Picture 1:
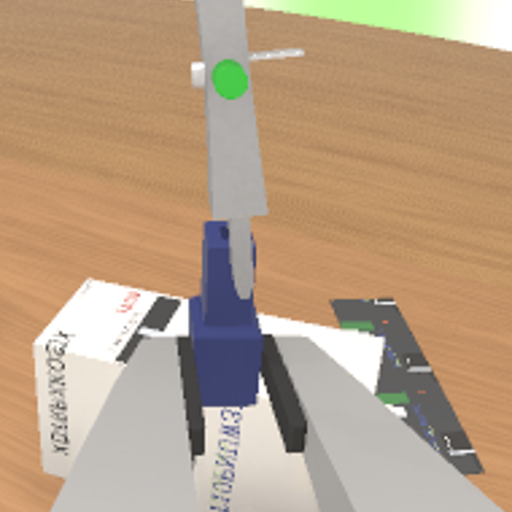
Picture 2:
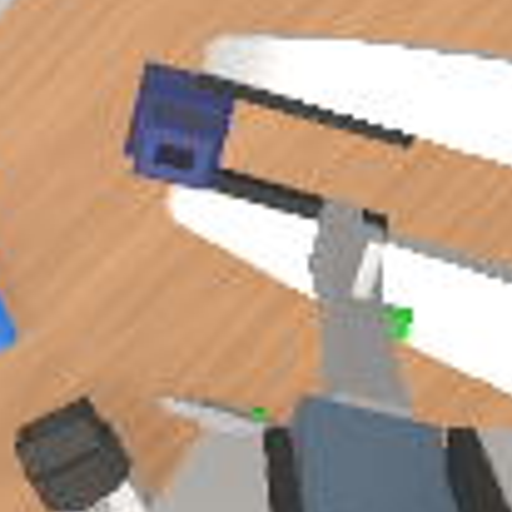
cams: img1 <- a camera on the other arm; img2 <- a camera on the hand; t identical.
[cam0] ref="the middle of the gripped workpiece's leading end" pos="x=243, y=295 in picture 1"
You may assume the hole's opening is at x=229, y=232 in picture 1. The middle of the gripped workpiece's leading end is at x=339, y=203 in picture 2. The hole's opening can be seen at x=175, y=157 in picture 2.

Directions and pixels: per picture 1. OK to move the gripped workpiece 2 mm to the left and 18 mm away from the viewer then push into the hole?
Not yet. Tilt the gripped workpiece's tail end 7 degrees to the right, pivoting on its tip. Then make that move, and slide it straight in.
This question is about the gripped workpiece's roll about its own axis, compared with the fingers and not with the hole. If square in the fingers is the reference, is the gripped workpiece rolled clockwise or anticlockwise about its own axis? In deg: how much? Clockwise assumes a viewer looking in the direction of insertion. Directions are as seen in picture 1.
Hard to tell from this view: probably between 29 degrees clockwise and 3 degrees anticlockwise. A closer look or another angle would help.
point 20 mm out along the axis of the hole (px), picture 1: x=234, y=81
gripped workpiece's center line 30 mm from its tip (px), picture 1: x=220, y=20
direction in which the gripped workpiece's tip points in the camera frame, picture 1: [0.13, 0.91, 0.39]
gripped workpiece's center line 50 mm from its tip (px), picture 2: x=368, y=461
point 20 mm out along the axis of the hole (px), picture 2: x=168, y=212
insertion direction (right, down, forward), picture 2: [0.03, -0.29, 0.96]
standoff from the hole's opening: 1 mm
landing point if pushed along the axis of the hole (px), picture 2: x=339, y=201
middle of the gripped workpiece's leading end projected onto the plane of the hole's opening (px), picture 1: x=243, y=300
